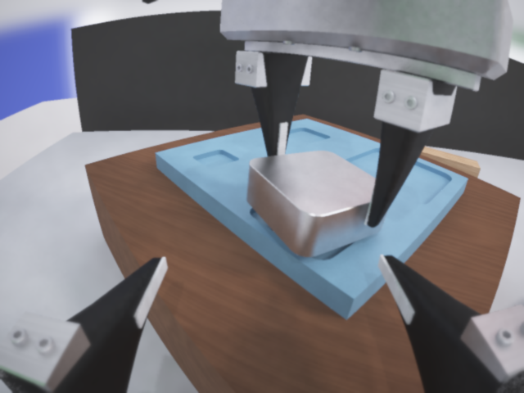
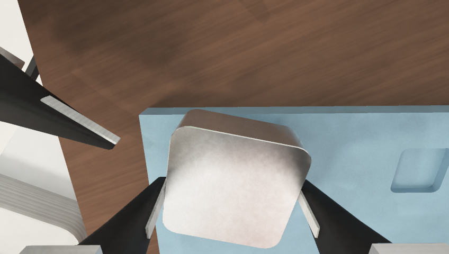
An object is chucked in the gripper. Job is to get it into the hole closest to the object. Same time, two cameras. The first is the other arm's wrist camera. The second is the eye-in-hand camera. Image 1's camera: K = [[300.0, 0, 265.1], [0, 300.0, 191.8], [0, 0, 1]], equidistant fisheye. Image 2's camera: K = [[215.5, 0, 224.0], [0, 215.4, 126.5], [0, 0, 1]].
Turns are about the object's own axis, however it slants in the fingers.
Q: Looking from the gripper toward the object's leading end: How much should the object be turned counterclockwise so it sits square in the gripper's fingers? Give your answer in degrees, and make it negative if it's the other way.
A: +11.2
